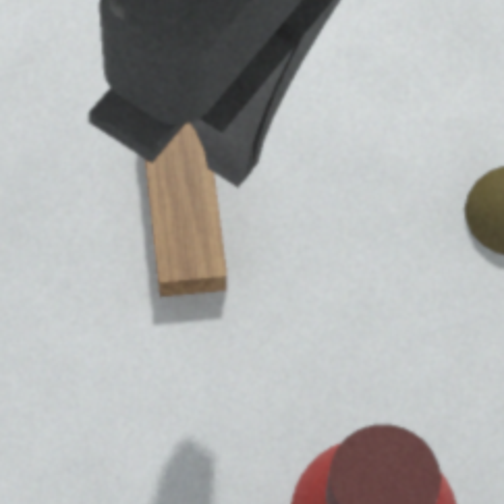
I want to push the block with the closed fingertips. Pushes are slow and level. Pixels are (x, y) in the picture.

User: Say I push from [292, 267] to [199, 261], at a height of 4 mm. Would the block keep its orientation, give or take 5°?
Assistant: No
